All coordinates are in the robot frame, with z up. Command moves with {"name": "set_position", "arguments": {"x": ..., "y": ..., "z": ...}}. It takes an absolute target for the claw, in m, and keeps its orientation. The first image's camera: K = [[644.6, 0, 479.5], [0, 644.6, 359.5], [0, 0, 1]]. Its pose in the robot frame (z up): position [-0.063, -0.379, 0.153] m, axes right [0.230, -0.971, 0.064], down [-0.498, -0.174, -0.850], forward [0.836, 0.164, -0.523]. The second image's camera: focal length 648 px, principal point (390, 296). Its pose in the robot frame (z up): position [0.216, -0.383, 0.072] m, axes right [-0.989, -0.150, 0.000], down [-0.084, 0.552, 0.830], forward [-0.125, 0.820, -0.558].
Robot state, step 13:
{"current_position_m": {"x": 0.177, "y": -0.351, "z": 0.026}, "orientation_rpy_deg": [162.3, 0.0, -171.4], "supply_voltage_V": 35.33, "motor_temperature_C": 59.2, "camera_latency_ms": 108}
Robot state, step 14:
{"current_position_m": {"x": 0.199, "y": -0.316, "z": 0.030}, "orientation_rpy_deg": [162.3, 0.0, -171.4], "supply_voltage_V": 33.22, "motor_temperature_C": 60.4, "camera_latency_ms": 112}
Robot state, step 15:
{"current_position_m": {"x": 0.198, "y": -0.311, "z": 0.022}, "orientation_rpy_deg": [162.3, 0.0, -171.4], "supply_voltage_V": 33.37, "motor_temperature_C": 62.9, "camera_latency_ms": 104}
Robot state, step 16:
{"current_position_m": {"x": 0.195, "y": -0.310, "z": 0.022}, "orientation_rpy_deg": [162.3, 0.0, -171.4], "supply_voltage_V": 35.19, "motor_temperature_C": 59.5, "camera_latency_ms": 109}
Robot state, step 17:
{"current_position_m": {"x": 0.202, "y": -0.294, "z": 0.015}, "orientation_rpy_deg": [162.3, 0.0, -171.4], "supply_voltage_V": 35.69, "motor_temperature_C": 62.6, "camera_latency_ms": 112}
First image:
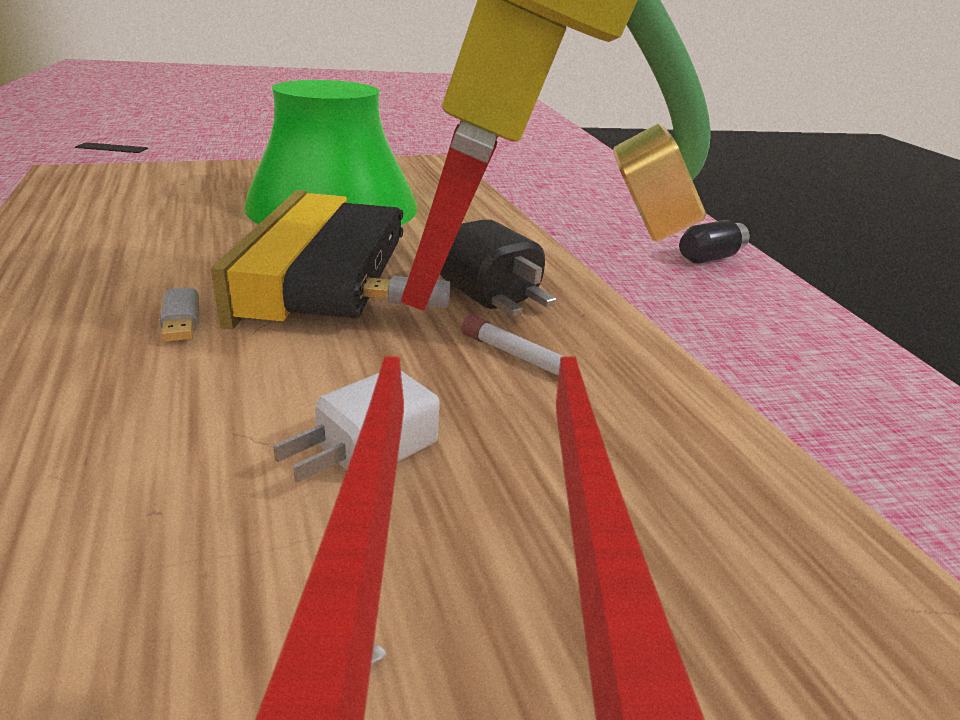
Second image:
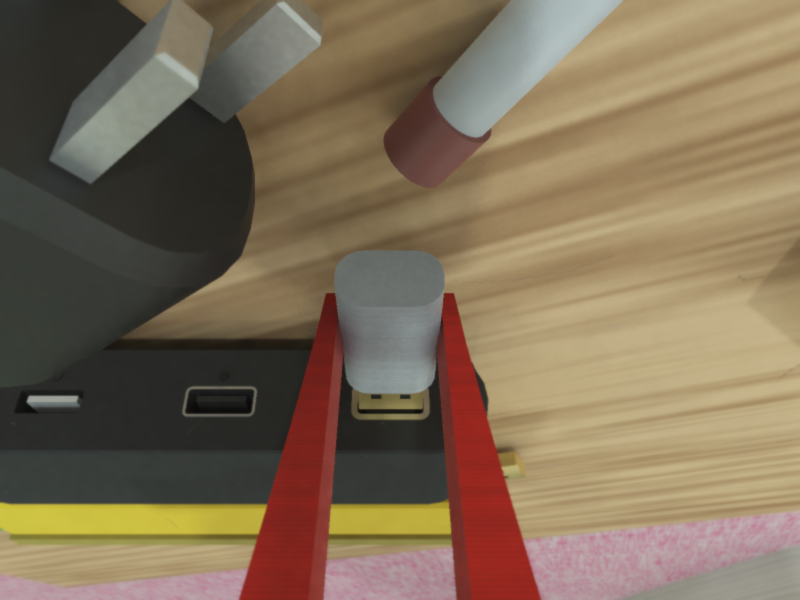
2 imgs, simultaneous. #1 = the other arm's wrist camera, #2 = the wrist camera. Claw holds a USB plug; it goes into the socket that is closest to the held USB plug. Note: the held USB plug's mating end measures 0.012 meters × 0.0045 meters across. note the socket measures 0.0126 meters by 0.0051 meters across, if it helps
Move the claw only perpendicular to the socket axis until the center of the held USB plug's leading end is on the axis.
{"name": "set_position", "arguments": {"x": 0.202, "y": -0.294, "z": 0.015}}
